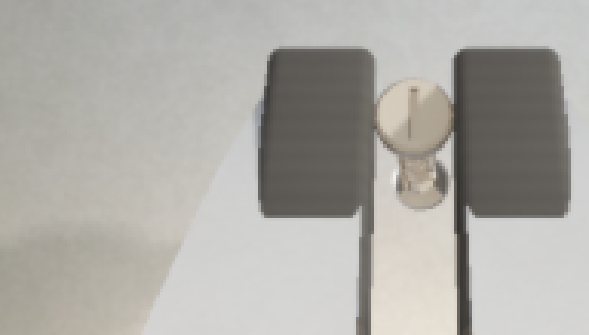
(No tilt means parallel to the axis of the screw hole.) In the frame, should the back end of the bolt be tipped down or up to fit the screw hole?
down
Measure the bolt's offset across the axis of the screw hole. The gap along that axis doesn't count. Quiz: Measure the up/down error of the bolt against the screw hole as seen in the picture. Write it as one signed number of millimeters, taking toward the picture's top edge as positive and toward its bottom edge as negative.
-2.4 mm
